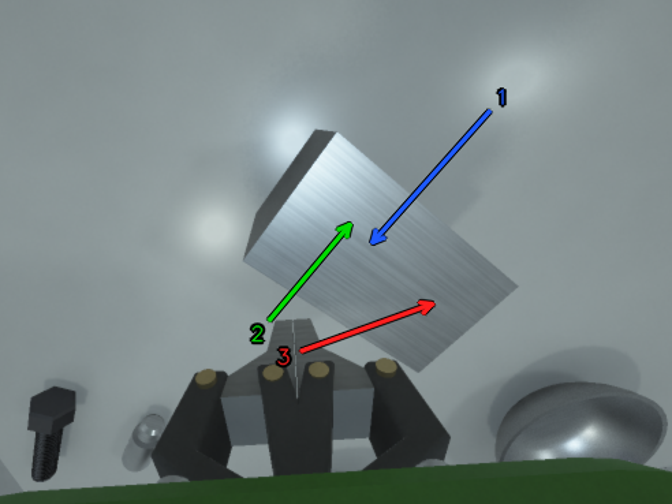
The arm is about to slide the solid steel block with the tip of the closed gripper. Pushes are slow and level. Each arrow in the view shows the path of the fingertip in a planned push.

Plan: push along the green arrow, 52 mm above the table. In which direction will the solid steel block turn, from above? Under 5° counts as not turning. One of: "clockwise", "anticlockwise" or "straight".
clockwise
